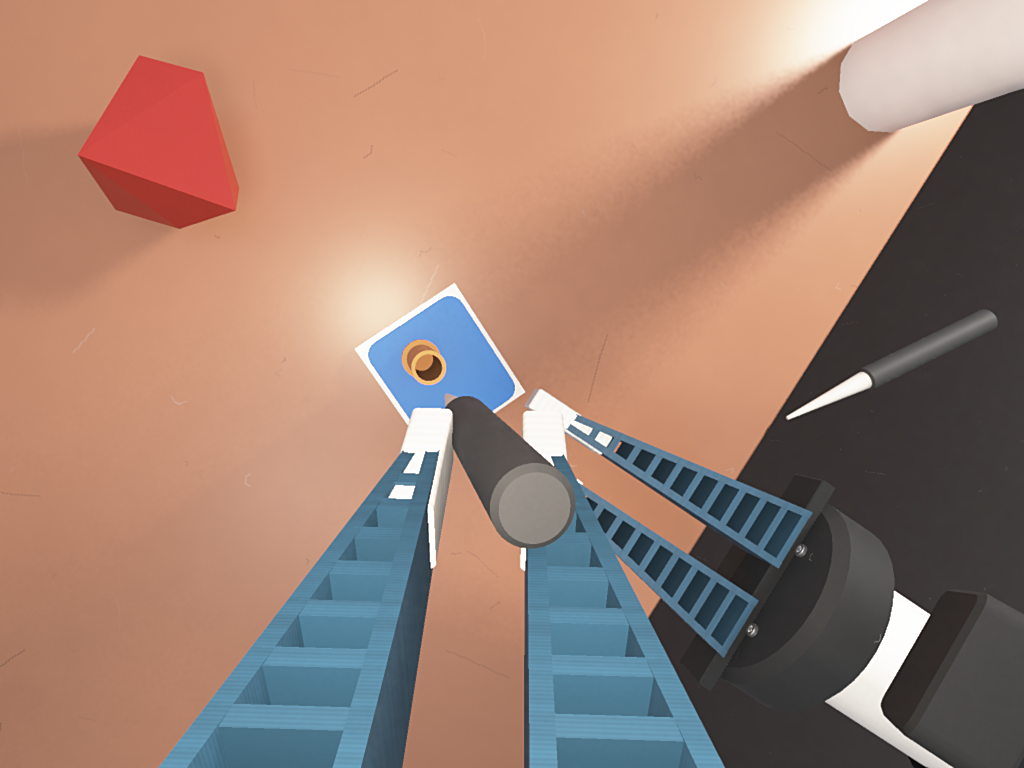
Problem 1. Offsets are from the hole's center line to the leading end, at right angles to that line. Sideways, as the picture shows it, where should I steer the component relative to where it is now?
Further left
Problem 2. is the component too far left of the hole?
no
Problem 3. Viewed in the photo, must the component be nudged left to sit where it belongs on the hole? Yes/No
Yes
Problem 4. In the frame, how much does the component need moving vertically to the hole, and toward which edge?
6 mm, toward the top edge
